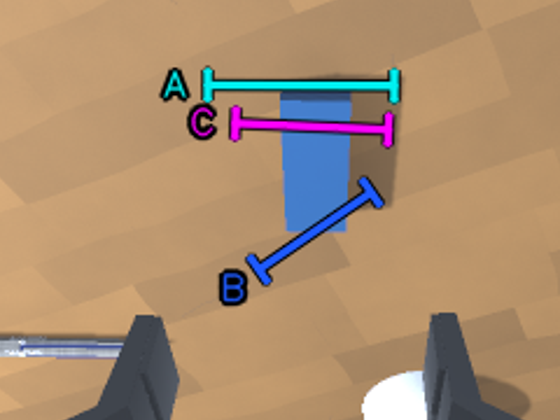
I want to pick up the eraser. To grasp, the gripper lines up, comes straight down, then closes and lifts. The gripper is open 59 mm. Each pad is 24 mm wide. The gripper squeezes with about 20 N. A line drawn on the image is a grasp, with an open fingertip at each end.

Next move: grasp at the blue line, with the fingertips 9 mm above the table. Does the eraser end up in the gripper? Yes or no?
No
